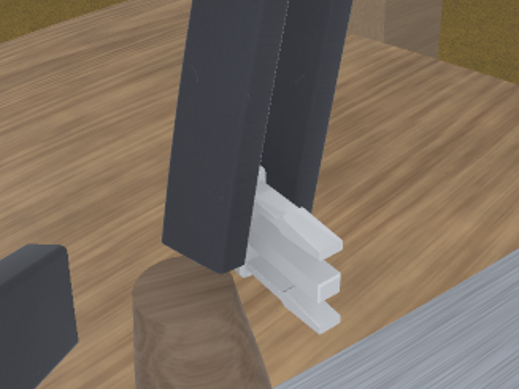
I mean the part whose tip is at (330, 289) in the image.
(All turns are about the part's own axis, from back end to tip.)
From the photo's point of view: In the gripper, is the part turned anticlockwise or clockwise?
Anticlockwise
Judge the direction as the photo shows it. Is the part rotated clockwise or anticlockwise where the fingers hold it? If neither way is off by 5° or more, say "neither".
Anticlockwise
